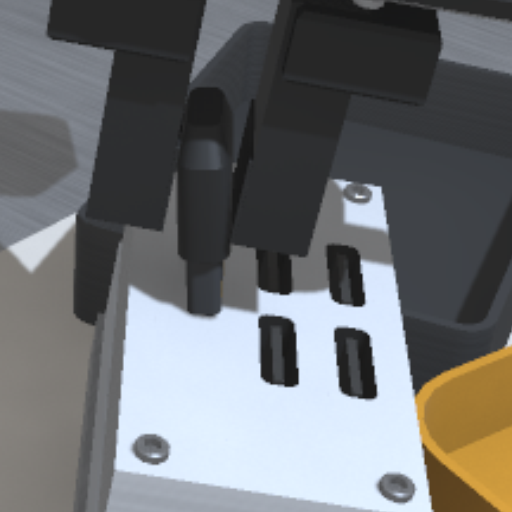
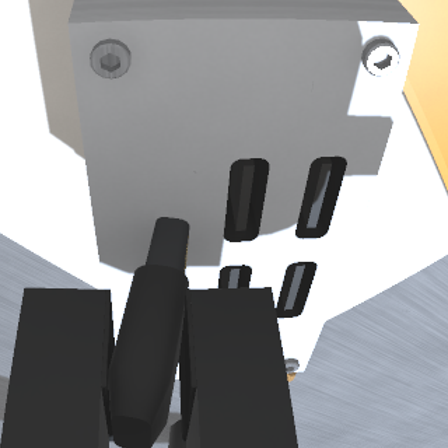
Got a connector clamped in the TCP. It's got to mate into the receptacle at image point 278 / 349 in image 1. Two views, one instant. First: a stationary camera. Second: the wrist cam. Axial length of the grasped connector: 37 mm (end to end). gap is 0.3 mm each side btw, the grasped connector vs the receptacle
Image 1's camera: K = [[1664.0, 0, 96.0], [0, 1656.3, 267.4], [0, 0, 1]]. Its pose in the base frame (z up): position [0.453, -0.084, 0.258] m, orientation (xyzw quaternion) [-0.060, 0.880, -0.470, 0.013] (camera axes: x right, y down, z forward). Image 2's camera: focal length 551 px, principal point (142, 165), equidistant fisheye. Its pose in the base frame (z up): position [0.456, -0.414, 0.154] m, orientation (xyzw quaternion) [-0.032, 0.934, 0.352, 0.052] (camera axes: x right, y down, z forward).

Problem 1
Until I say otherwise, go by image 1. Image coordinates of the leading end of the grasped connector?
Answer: (206, 284)

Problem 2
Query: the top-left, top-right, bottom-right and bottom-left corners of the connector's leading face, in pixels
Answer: (191, 254), (224, 255), (221, 316), (186, 315)

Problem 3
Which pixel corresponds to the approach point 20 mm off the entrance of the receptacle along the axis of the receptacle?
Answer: (303, 256)

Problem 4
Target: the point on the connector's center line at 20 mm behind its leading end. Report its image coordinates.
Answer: (205, 190)

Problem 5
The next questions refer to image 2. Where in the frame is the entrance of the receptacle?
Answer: (232, 295)

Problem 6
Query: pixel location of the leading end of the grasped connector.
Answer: (171, 253)

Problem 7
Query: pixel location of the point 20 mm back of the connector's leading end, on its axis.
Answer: (151, 343)

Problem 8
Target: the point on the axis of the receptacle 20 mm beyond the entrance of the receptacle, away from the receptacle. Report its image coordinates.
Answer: (242, 379)

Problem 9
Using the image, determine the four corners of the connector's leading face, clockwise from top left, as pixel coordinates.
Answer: (156, 214), (190, 219), (184, 286), (154, 282)

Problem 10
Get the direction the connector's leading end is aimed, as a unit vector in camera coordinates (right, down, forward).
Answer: [0.19, -0.65, 0.74]

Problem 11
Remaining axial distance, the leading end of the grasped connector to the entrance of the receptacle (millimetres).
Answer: 1 mm

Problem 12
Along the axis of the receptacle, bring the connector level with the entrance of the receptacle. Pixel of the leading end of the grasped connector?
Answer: (170, 250)

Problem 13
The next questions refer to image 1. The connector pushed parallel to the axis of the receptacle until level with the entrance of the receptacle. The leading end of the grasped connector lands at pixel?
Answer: (205, 287)

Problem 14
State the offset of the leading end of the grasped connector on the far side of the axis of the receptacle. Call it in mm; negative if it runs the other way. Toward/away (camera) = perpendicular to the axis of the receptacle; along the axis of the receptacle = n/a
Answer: 13

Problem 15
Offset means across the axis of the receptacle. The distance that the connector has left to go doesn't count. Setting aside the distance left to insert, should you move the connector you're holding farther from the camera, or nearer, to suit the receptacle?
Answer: Nearer

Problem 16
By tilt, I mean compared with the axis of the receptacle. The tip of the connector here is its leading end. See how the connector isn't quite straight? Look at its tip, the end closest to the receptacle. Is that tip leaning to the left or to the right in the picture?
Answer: Right

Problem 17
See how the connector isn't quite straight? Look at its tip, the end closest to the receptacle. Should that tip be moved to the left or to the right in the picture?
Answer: Left

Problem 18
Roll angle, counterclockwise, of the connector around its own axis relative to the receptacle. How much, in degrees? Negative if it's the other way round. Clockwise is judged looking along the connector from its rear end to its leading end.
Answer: -2

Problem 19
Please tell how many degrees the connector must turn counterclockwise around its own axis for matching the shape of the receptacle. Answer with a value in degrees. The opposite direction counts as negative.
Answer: 2

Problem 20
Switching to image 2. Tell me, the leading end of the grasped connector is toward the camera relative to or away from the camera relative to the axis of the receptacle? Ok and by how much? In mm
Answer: 17 mm toward
